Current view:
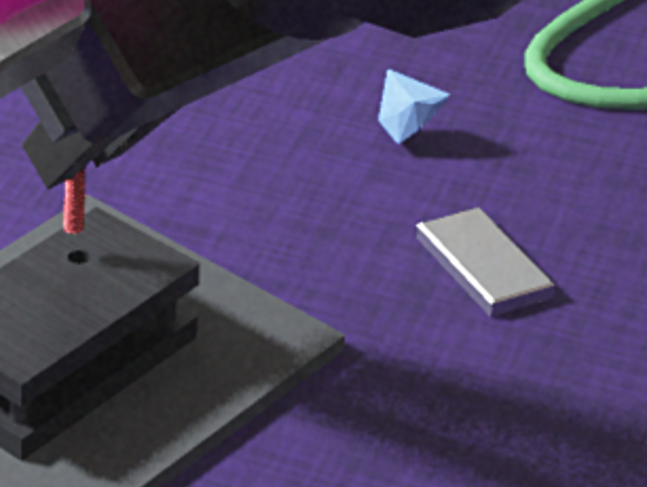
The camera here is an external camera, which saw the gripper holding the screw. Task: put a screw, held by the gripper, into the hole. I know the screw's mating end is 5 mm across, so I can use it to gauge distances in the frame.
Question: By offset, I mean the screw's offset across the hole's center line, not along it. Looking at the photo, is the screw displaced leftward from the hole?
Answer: Yes
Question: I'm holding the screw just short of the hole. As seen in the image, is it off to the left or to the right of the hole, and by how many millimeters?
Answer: To the left, 1.2 mm
